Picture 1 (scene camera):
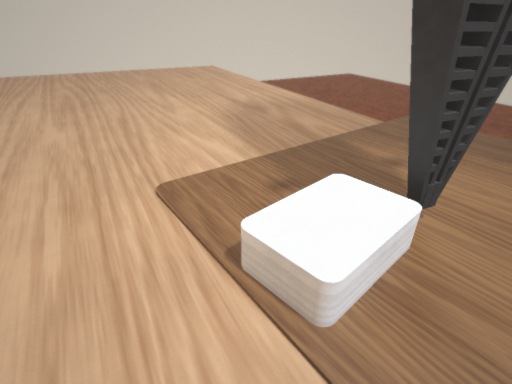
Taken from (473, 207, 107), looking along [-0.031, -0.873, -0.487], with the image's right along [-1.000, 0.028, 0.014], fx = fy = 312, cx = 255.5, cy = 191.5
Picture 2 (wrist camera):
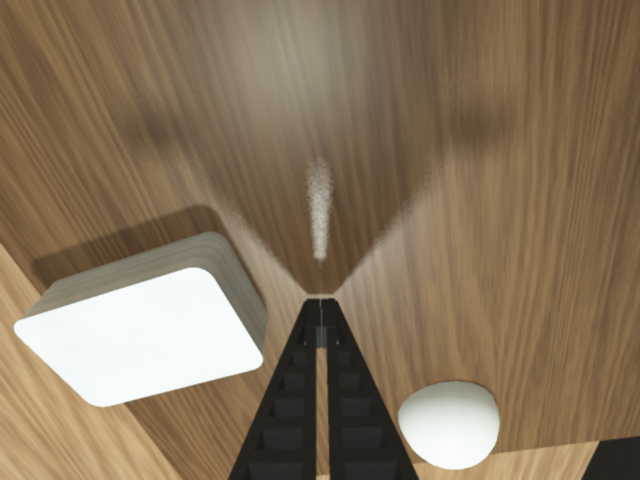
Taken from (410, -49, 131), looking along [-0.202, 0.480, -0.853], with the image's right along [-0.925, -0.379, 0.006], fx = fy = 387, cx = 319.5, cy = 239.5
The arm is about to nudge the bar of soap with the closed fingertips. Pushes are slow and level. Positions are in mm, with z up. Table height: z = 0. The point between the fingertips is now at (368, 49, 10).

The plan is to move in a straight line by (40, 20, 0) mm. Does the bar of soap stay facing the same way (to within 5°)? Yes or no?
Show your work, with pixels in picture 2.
The push goes from (321, 308) to (213, 315).
In picture 2, it goes mostly left.
The center of mass is at (153, 323).
The push's line passes through the center of mass.
Pushing left, through the center of mass, slides it with almost no turn.
Answer: Yes

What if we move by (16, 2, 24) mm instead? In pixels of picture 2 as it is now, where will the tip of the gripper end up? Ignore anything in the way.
(278, 344)
